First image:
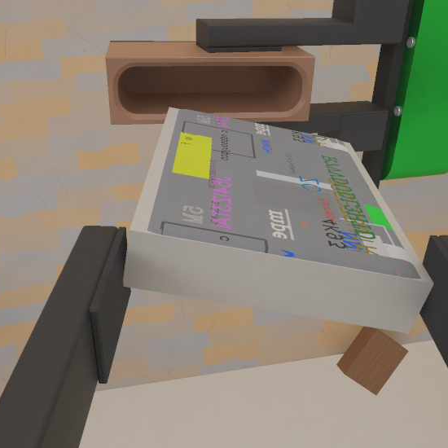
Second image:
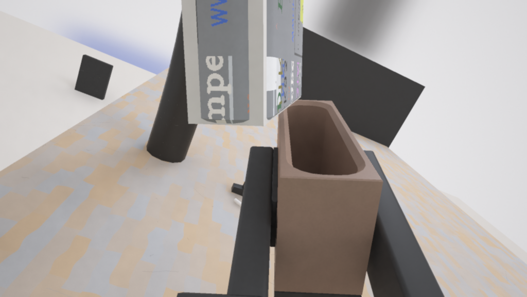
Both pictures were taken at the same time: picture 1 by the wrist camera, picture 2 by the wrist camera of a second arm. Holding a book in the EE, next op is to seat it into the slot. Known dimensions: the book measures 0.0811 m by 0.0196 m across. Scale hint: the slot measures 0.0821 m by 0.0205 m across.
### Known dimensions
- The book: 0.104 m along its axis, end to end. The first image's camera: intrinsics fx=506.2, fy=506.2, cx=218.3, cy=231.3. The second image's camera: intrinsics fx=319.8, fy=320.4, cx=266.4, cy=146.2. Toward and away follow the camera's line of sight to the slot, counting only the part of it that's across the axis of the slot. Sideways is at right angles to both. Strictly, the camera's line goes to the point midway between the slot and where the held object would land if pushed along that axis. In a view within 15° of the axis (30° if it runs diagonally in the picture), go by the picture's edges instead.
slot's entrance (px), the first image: (212, 91)
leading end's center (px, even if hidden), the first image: (257, 144)
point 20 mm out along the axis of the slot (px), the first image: (219, 102)
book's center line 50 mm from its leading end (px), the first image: (265, 194)
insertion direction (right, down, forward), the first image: [-0.14, -0.48, 0.87]
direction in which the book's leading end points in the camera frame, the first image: [0.01, -0.51, 0.86]
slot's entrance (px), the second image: (314, 126)
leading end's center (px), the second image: (262, 106)
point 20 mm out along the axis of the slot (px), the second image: (318, 77)
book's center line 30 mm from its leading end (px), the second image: (262, 11)
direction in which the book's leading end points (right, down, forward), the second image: [0.00, 0.97, 0.23]
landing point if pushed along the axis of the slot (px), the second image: (262, 140)
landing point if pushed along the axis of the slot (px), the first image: (251, 135)
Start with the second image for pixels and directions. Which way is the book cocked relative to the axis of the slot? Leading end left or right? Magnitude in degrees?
right, 2°
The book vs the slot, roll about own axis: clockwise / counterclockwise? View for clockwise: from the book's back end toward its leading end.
clockwise
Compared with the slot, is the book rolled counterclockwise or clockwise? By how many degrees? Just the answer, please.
clockwise, 10°
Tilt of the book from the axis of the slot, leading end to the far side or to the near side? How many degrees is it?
near side, 9°
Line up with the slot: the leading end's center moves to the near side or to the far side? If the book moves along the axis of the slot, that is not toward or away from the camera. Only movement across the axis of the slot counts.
far side
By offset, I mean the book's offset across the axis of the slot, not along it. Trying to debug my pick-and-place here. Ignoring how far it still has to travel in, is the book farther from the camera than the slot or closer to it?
Closer
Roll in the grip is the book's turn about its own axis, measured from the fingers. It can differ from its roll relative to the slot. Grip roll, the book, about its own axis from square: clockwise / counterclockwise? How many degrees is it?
clockwise, 10°
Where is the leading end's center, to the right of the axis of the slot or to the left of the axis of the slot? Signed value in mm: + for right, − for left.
-19.5
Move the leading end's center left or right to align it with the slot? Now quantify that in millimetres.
right, 19.5 mm
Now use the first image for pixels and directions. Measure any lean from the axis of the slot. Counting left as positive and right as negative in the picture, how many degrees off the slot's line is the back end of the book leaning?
8°
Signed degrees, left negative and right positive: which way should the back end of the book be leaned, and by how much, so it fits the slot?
+8°
